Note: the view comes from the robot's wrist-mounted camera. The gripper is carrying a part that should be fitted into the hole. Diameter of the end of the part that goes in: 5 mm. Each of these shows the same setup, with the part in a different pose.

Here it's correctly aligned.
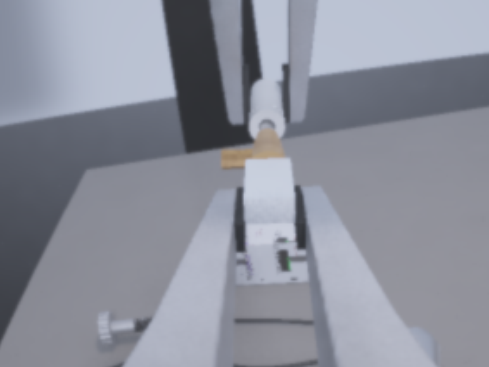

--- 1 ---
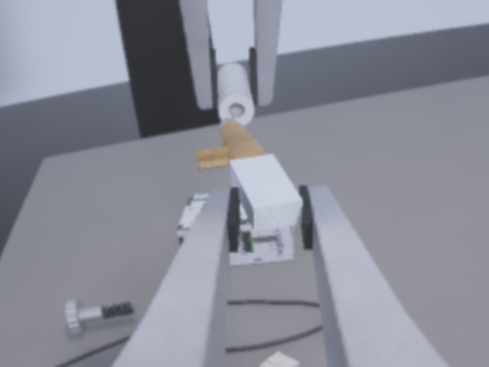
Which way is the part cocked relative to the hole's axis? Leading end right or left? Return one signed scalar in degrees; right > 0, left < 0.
-10.6

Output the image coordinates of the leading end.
x=227, y=124

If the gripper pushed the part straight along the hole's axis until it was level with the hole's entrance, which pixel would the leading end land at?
x=226, y=110

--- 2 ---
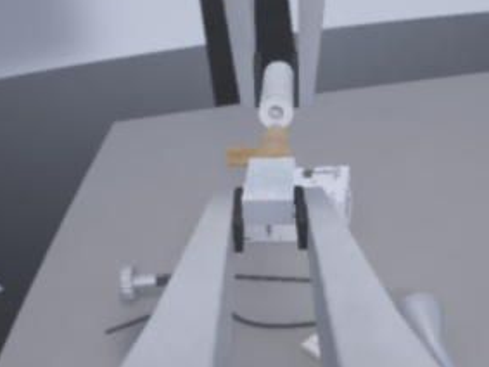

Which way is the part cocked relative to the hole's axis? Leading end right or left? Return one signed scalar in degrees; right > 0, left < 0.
0.7

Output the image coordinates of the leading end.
x=276, y=130

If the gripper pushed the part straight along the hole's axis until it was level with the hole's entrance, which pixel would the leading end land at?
x=277, y=107

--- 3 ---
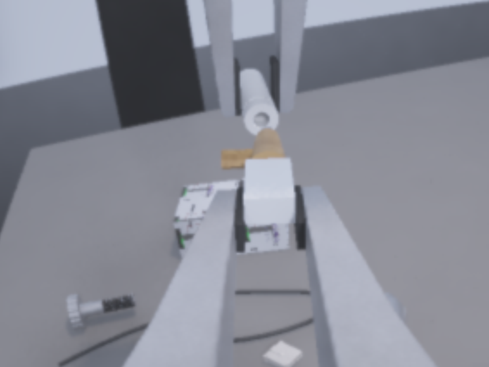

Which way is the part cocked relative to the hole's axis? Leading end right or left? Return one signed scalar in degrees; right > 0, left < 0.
5.8

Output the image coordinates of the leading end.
x=267, y=133

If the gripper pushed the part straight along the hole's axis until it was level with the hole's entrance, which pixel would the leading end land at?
x=261, y=116

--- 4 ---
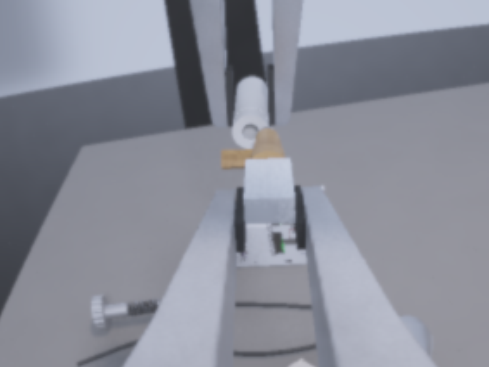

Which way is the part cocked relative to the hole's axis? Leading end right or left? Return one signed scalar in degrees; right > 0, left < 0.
0.0

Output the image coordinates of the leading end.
x=267, y=133

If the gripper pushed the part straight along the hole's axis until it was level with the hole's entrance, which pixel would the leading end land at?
x=267, y=133
